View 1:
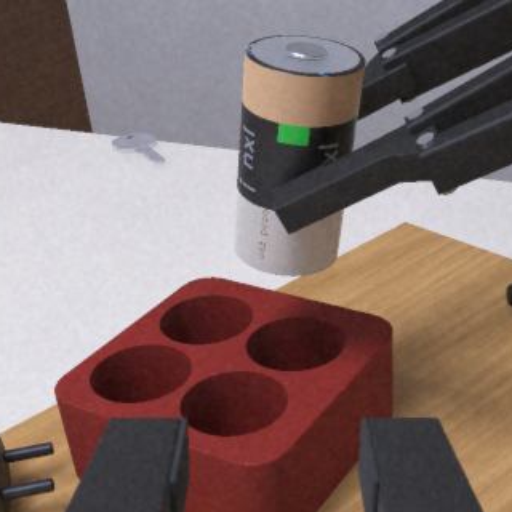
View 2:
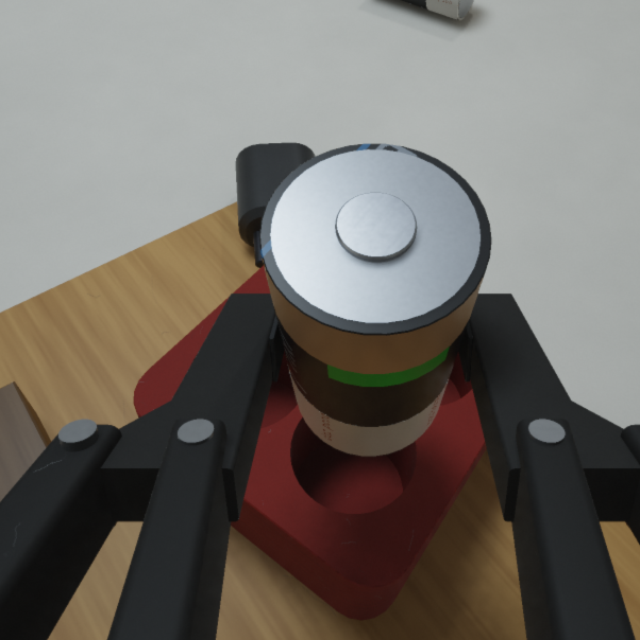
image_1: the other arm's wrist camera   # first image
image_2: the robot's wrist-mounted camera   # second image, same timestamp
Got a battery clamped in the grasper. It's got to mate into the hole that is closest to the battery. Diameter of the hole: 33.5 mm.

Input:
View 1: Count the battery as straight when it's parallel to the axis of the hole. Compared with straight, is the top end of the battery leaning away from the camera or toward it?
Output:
Toward

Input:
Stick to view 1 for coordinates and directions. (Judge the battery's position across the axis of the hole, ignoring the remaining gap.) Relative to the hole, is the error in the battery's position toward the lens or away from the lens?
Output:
Away from the lens

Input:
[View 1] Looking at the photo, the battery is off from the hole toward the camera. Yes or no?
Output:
No

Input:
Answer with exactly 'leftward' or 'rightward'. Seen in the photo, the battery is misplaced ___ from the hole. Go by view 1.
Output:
leftward

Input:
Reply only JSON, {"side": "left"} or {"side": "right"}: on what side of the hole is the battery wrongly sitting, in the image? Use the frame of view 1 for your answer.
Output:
{"side": "left"}

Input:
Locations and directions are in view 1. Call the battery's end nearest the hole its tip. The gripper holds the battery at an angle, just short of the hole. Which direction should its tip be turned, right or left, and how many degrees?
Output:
Right, 9 degrees

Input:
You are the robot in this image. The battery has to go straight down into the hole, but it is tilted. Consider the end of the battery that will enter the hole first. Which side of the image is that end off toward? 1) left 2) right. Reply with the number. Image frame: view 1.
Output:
1

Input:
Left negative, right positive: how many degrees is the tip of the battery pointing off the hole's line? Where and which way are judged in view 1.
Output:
-9°
